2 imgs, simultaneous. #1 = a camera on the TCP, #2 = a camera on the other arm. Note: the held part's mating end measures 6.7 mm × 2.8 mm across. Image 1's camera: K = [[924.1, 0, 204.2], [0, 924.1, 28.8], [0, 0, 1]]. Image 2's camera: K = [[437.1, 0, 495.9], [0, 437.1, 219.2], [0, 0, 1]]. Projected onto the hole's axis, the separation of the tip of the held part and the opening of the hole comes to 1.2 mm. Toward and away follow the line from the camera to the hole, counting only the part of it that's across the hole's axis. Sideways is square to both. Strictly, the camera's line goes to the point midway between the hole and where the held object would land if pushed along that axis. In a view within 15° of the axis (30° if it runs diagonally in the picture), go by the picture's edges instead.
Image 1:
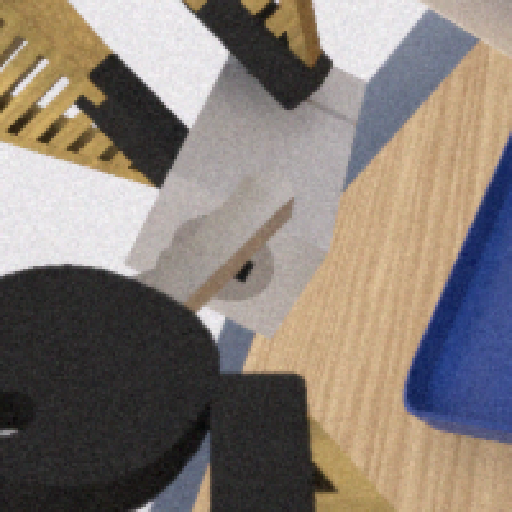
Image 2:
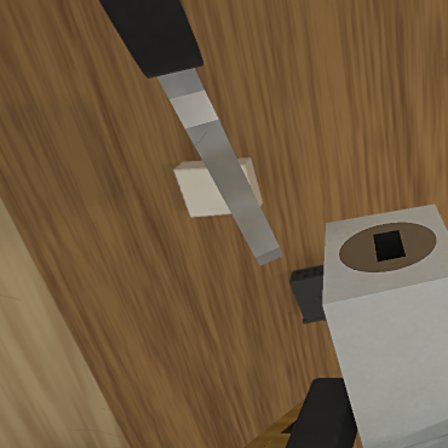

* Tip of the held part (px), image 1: [277, 183]
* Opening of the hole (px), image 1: [221, 258]
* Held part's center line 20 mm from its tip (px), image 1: [180, 272]
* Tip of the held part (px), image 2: [269, 255]
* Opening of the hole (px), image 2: [388, 245]
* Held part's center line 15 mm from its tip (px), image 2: [219, 158]
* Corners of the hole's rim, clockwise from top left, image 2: [373, 234], [398, 230], [406, 256], [377, 262]
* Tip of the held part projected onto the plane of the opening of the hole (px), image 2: [271, 263]
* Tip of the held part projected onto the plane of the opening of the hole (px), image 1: [279, 176]
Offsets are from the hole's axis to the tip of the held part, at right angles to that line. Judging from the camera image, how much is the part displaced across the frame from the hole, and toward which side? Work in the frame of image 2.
14.2 mm toward the left
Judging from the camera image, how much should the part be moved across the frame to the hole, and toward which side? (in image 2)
14.2 mm toward the right
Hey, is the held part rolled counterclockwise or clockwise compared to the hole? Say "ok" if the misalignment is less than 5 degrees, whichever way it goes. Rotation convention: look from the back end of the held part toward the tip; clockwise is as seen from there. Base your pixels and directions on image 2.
Counterclockwise
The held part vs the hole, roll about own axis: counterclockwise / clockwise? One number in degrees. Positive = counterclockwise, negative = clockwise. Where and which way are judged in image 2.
19
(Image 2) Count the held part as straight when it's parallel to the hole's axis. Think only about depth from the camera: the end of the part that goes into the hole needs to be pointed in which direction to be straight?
Toward the camera
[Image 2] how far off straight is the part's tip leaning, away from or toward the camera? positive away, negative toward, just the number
+17°
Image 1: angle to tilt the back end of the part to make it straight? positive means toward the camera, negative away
-4°
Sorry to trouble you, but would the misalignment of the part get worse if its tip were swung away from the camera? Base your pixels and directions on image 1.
Yes
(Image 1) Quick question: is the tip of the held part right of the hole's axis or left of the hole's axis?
Right
